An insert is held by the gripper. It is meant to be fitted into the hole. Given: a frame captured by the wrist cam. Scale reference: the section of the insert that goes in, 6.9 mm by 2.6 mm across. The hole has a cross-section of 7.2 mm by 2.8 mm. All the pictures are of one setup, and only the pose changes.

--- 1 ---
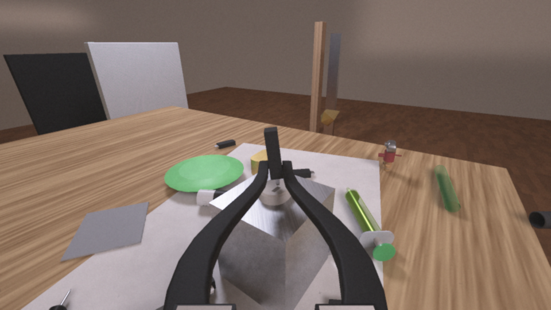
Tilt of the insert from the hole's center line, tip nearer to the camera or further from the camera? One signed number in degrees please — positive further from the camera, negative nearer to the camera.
-6
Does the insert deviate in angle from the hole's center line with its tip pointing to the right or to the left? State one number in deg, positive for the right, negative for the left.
7
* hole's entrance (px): [276, 189]
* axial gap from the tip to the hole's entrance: 3.5 mm

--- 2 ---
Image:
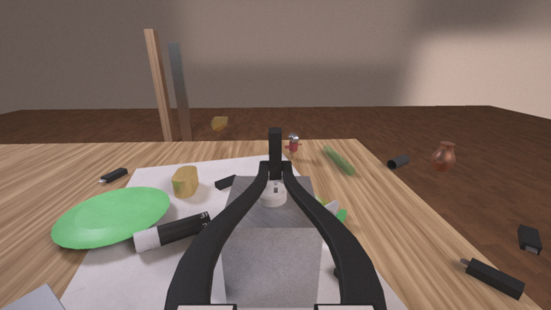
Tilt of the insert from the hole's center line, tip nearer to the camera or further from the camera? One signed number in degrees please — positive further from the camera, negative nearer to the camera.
0
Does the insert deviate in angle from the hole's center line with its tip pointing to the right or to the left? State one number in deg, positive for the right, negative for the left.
1
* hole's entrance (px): [275, 190]
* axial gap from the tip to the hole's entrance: 5.2 mm

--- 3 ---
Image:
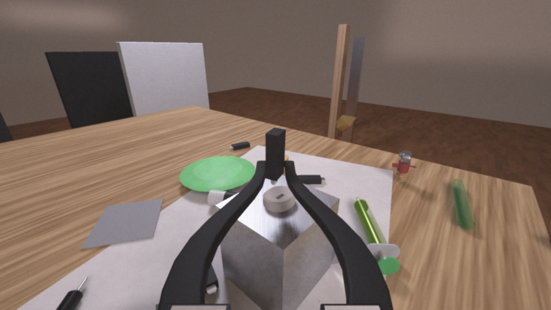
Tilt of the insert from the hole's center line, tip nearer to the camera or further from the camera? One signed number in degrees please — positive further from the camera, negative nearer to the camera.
3
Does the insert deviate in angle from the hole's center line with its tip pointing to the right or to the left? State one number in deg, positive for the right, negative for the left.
-1
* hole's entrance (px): [280, 196]
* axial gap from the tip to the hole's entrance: 9.6 mm

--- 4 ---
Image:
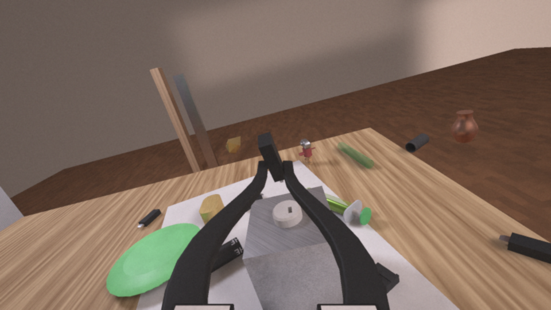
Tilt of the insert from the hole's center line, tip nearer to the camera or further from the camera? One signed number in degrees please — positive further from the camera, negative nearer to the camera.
19
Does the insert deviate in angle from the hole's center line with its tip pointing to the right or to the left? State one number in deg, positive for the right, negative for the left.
6
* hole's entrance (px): [289, 209]
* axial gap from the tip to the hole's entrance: 22.5 mm

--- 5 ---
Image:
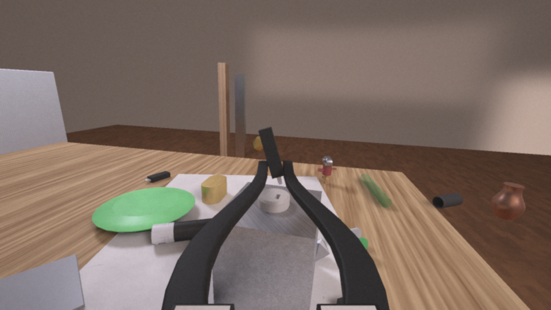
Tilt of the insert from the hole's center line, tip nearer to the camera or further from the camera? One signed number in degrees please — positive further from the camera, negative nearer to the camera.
-6
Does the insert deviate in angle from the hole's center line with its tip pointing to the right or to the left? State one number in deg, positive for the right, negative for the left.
18
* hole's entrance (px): [277, 196]
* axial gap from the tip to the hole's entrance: 9.2 mm
